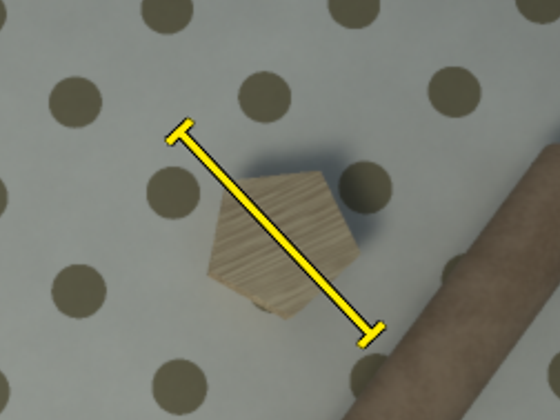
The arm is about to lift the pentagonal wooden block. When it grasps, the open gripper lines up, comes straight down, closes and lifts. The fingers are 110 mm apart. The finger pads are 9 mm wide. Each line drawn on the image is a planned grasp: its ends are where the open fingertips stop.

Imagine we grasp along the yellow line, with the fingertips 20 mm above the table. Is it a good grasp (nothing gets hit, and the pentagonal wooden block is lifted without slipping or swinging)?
No
